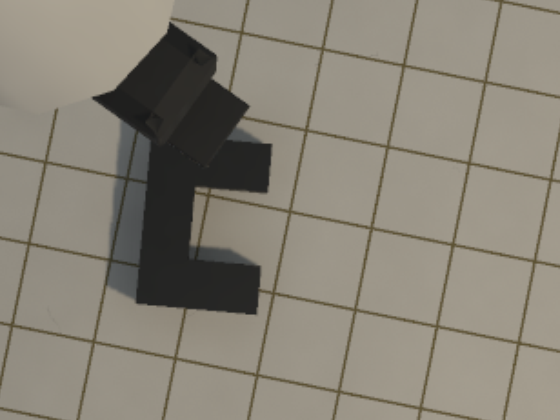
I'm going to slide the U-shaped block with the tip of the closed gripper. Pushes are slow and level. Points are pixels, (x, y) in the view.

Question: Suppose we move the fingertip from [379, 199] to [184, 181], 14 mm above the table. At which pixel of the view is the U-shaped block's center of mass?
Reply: [195, 223]

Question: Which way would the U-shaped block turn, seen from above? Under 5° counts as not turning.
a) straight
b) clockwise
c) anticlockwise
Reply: c
